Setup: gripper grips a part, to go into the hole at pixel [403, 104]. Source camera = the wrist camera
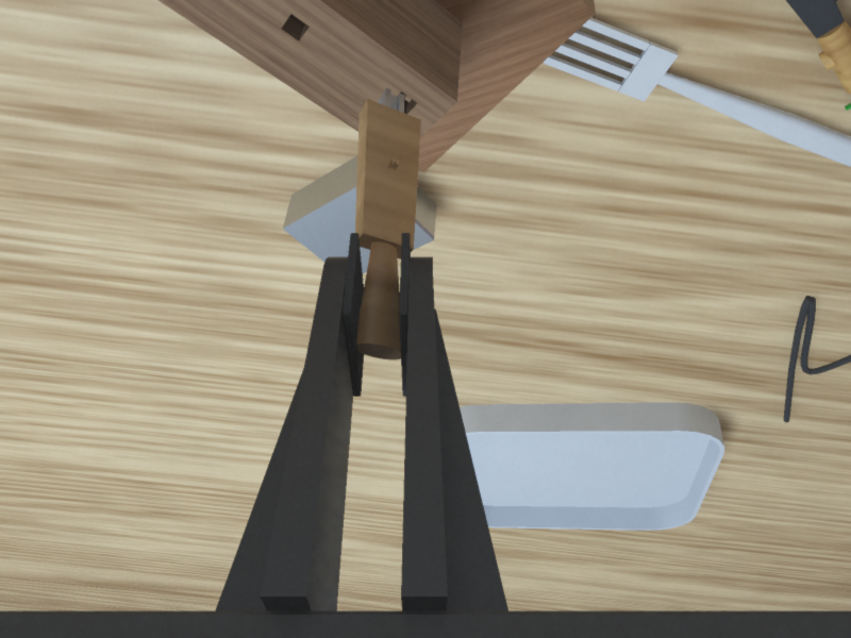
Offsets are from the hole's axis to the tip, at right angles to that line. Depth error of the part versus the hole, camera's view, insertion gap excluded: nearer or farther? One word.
nearer
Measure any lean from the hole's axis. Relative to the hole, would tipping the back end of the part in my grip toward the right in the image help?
No
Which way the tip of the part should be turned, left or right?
It should be turned to the right.
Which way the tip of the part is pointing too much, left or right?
It points too much to the left.
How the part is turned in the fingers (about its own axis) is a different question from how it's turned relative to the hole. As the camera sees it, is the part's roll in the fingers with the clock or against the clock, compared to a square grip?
with the clock
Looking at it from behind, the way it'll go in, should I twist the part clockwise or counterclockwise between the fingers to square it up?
counterclockwise
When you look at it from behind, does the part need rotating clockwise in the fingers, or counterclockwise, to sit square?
counterclockwise
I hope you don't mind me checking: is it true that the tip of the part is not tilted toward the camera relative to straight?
No
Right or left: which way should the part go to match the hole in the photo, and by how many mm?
Right, 3 mm
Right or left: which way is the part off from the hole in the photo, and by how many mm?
Left, 3 mm
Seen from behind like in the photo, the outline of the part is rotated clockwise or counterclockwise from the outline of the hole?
counterclockwise
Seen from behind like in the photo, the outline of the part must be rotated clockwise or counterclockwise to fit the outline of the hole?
clockwise
